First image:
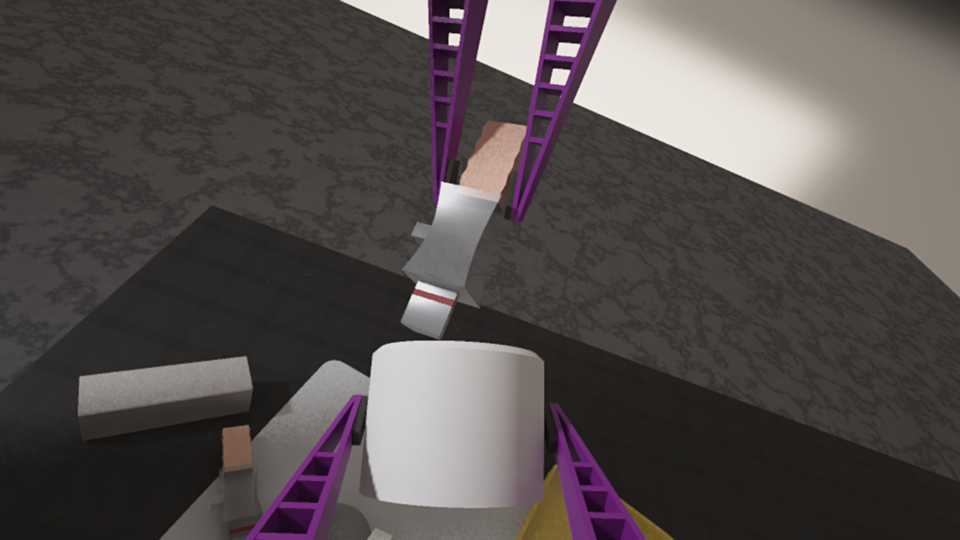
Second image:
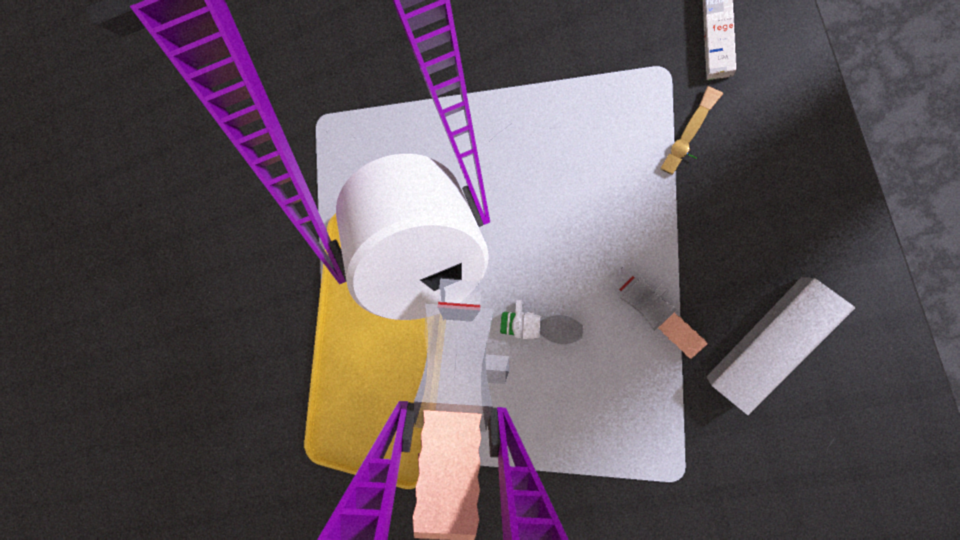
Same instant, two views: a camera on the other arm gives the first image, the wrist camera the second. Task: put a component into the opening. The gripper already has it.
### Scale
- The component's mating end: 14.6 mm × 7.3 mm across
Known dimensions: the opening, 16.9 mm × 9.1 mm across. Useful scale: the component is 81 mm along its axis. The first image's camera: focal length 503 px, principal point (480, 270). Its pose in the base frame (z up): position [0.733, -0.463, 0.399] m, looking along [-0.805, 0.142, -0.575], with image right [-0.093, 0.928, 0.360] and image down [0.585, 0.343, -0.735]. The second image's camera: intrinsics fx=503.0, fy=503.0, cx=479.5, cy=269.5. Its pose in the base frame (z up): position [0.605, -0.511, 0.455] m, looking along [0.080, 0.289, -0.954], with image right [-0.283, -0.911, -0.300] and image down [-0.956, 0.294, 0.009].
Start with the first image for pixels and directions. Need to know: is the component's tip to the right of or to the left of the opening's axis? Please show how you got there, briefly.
Tip at (423, 332), opening at (436, 354)
Gap along the axis ≈ 6.8 mm
Pushed straight in, it lands at (422, 353)
Its miss has a component of 14.6 px to the left
Scale that way ≈ 3.15 px/mm
Offset = 14.6 / 3.15 = 4.6 mm
Answer: left
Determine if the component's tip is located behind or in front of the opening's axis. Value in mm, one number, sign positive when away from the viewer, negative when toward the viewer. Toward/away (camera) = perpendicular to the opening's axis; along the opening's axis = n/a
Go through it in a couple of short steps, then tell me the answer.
The first image: tip at (423, 332), opening at (436, 354)
The second image: tip at (460, 286), opening at (444, 278)
Let g be the gap along the axis, d the offset away from the first image's camera, and s the offset to the right in the first image
s ≈ -4.6 mm
In the first image it looks 6.8 mm out along the axis: 0.99 g - 0.13 d = 6.8
In the second image it looks 4.4 mm out along the axis: 0.75 g + 0.66 d + 0.08 s = 4.4
Solving: g = 6.8 mm, d = -0.5 mm
Answer: -0.5
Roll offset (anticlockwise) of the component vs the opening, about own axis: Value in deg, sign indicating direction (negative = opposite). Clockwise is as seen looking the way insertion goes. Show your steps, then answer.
Across its tip, its midline runs from (406, 326) to (441, 338)
Matched to the opening, that would run from (404, 324) to (442, 340)
So it's rolled about 20° clockwise
Answer: -20
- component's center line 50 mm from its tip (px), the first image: (479, 201)
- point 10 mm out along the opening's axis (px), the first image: (438, 323)
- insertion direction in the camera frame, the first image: [-0.04, 0.96, -0.29]
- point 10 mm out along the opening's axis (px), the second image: (451, 298)
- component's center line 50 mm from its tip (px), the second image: (451, 420)
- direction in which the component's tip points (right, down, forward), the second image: [0.03, -0.78, 0.63]
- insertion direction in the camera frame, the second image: [-0.29, -0.70, 0.66]
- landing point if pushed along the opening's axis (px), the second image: (455, 272)
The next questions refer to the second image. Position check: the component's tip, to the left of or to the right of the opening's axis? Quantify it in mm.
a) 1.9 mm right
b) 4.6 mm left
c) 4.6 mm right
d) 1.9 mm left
c
